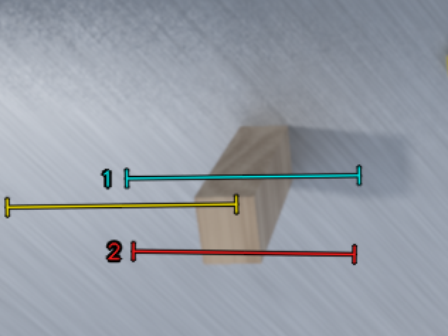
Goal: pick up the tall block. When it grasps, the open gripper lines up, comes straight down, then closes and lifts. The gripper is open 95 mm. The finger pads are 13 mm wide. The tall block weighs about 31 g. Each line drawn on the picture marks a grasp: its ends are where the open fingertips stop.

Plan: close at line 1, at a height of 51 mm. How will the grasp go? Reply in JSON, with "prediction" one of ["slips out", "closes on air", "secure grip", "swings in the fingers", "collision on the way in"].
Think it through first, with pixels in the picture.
Open fingertips: (126, 178) and (359, 175)
Way in: clear.
The fingers overlap it by 30 mm from their tips.
Width at the pads: 21 mm
Once gripped, the pads press on it head-on.
Weight: about 31 g
Center of mass: (249, 188), 11 mm horizontally from the middle of where it's gripped
The pads can hold that.
Answer: {"prediction": "secure grip"}
